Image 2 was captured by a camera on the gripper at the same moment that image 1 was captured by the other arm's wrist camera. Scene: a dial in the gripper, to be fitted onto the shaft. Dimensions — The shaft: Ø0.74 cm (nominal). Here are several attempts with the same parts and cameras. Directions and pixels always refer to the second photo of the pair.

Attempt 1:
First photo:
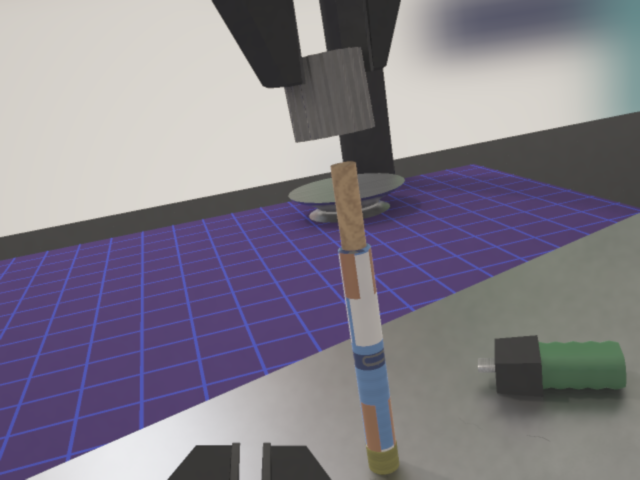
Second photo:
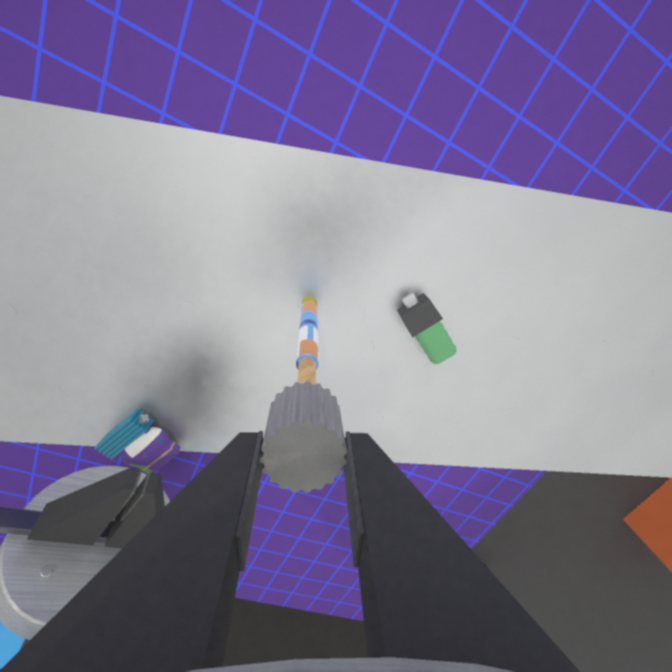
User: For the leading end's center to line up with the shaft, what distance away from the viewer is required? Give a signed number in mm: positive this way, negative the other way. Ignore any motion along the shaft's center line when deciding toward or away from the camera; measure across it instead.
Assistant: +1.5
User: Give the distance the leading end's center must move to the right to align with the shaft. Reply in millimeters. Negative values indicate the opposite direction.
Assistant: +0.1
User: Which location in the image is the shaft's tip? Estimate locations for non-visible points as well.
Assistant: (305, 400)

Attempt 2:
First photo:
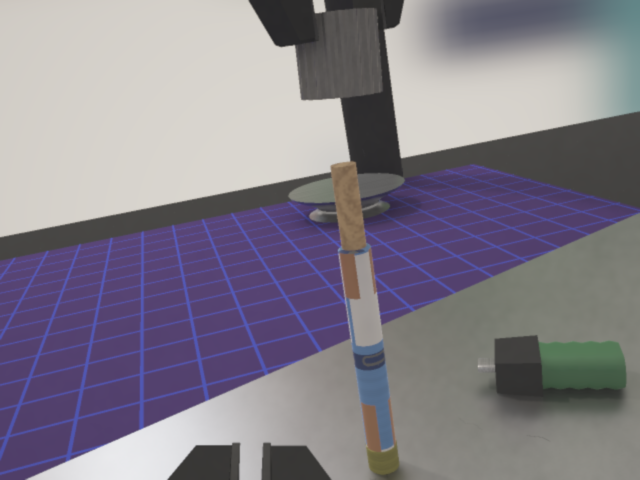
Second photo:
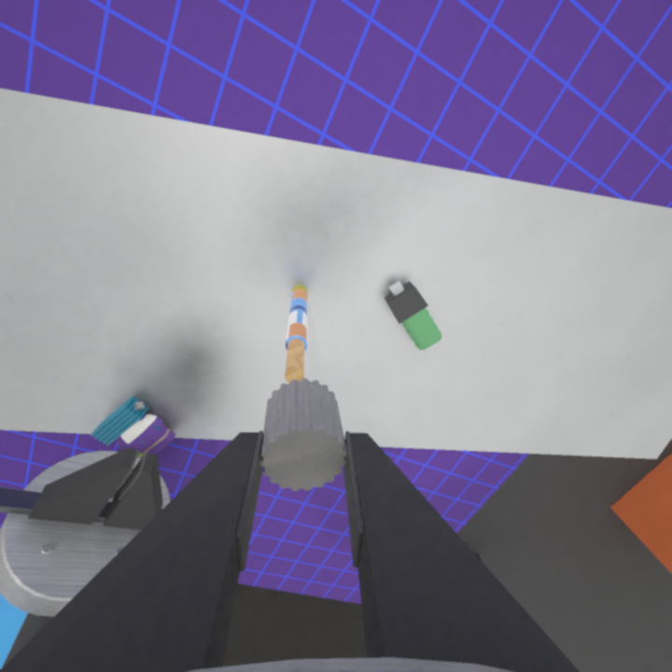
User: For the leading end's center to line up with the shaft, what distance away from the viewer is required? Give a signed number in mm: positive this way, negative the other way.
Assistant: +0.4
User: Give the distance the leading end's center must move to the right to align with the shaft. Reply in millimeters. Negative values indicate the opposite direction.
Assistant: -3.3
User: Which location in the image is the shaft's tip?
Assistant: (294, 376)

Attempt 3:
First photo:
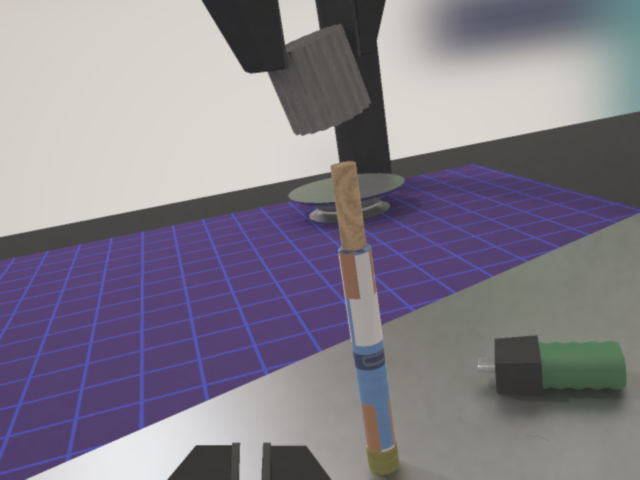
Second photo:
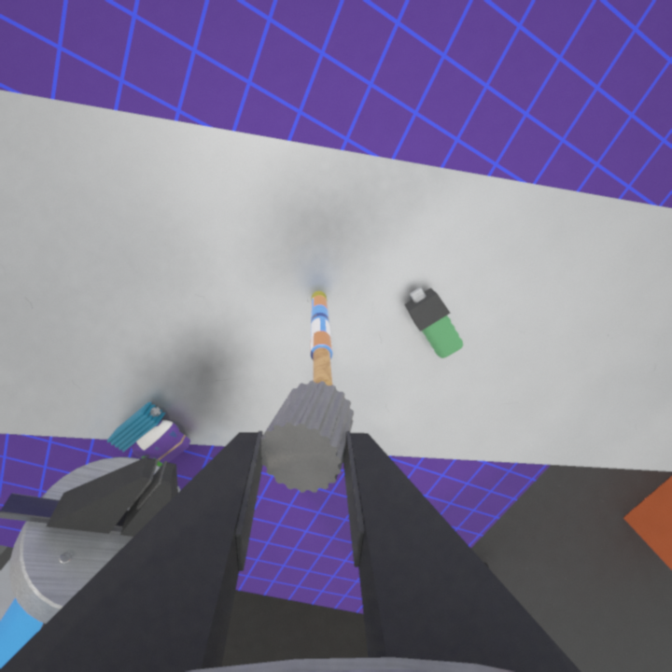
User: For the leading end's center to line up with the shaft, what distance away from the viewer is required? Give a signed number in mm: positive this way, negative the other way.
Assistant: +0.2
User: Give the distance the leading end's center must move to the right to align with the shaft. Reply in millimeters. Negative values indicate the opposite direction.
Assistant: +1.6
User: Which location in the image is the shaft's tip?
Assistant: (322, 387)

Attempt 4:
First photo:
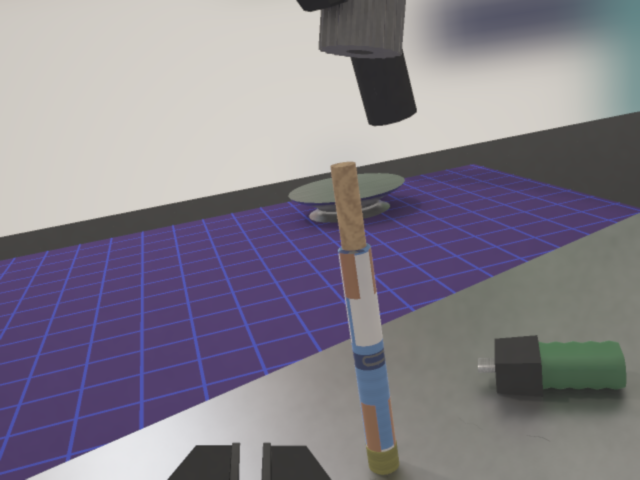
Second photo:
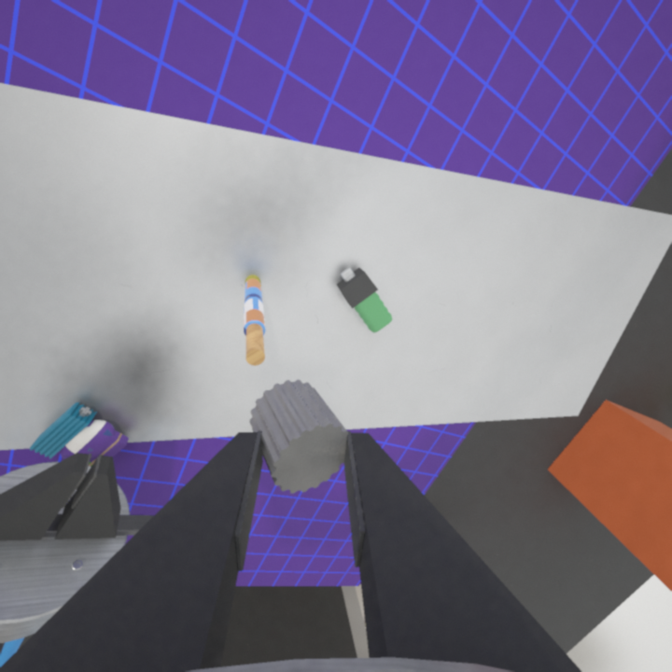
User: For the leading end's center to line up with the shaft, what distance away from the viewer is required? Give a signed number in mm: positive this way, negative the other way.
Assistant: -3.7
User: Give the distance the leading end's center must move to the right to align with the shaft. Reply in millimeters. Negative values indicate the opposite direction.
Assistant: -8.7
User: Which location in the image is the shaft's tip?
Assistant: (255, 357)

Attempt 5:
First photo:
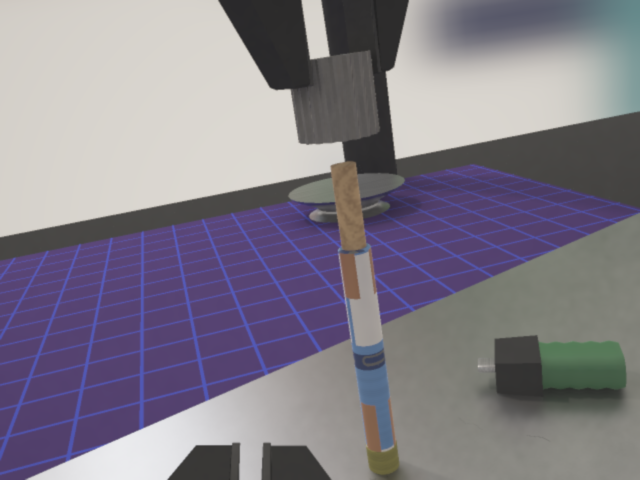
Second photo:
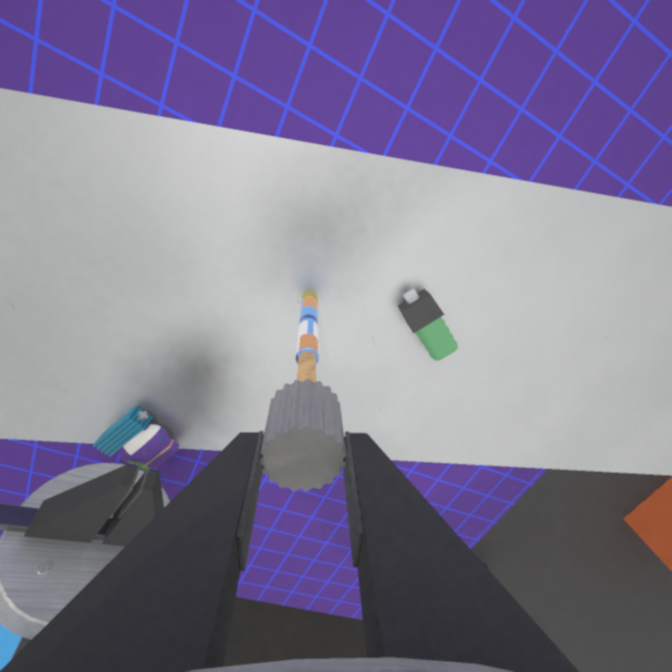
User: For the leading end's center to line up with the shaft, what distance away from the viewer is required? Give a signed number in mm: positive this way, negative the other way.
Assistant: 0.0
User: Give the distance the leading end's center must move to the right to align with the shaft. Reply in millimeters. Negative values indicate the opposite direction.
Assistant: 0.0
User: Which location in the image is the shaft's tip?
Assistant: (305, 394)

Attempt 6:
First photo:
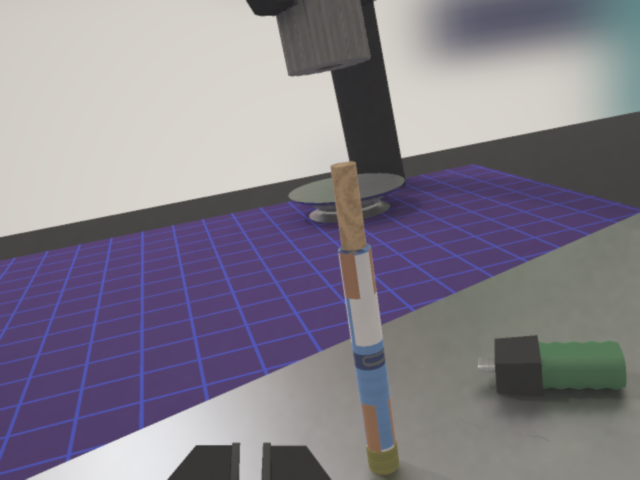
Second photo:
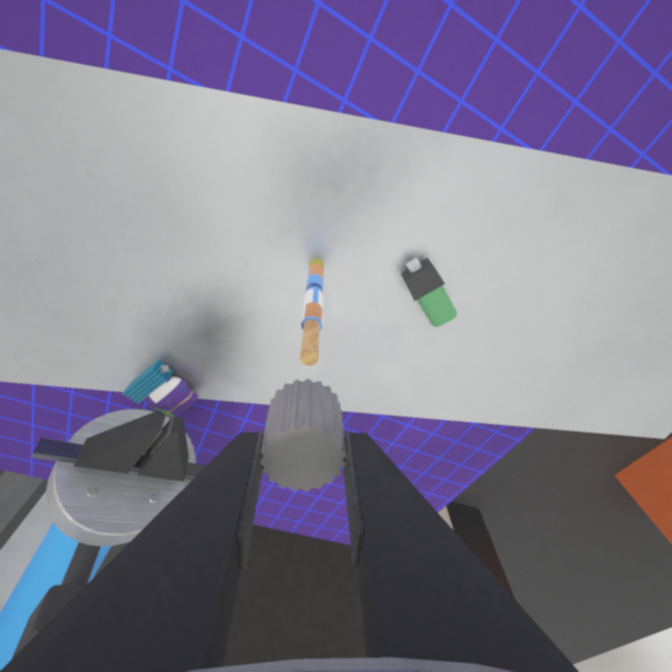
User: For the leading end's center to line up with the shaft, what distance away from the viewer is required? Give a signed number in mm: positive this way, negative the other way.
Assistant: +0.1
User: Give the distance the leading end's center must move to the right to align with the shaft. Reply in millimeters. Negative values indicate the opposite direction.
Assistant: 0.0
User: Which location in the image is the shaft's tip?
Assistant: (309, 358)
